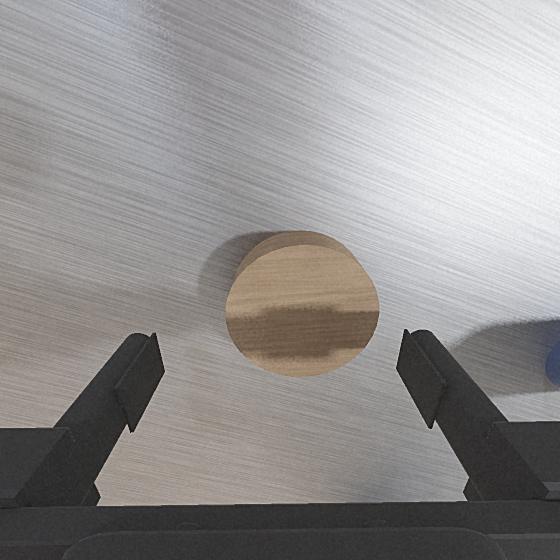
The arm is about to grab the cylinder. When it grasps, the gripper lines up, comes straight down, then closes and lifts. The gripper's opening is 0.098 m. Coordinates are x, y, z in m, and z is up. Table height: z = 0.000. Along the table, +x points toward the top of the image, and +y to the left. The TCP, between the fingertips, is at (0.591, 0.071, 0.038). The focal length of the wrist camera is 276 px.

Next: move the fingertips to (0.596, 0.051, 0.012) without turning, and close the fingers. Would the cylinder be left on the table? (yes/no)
no

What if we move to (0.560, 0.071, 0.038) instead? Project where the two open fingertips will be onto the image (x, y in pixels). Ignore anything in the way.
(173, 406) and (387, 403)

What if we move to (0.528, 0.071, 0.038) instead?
(184, 451) and (378, 449)
